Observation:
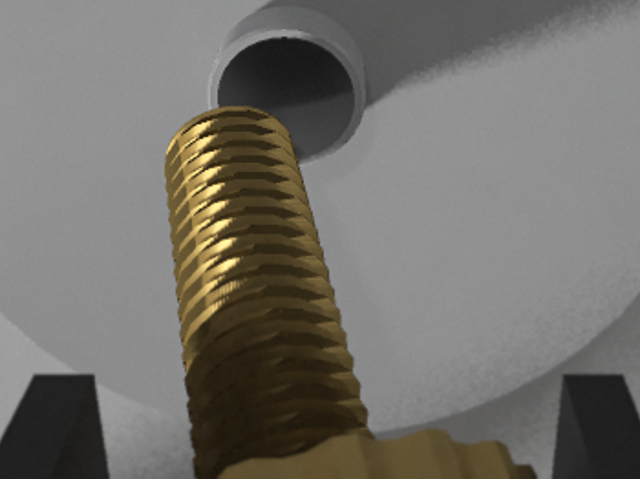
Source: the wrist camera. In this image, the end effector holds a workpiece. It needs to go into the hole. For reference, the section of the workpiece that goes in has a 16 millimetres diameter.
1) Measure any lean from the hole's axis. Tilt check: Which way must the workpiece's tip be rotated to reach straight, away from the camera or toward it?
The tip must be rotated 10° away from the camera.

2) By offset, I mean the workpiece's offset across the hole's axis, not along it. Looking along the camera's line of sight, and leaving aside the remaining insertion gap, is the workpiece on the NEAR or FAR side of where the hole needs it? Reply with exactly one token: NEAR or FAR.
FAR

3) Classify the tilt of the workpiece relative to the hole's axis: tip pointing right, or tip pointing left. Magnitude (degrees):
Left, 16°

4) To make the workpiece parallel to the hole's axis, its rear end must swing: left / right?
Left

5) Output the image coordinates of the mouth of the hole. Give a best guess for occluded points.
(286, 100)

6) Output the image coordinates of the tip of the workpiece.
(229, 151)

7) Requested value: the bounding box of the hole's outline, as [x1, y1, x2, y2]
[217, 37, 354, 159]

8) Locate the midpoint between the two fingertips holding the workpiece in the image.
(330, 450)

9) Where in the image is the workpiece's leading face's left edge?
(169, 152)

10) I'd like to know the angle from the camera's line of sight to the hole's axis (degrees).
27°

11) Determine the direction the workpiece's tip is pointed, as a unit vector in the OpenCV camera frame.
[-0.26, -0.57, 0.78]

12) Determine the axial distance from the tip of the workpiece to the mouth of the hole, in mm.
3.9 mm

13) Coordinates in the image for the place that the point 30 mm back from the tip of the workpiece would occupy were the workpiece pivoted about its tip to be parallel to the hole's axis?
(183, 326)

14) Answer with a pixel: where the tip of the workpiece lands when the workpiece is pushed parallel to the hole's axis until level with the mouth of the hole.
(233, 136)

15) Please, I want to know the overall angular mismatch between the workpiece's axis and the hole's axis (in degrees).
19°
